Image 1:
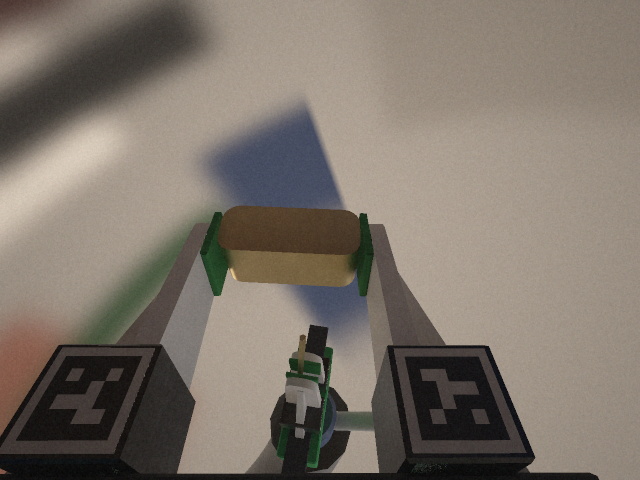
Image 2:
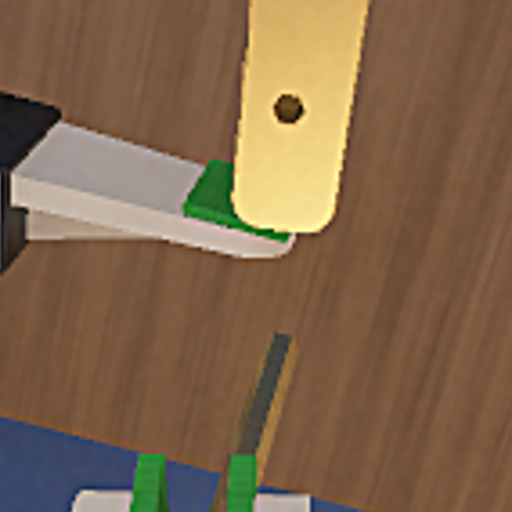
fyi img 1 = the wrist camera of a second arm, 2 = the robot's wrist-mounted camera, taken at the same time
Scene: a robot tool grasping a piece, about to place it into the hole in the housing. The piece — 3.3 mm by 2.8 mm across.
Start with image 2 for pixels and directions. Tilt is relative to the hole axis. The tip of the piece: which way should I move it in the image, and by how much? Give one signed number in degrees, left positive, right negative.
9°
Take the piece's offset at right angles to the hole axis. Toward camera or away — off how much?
1 mm toward the camera.
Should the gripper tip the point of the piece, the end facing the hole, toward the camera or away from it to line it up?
Away from it
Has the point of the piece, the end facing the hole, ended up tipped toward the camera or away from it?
Toward the camera
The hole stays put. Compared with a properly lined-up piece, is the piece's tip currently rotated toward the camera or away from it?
The tip is rotated 3° toward the camera.
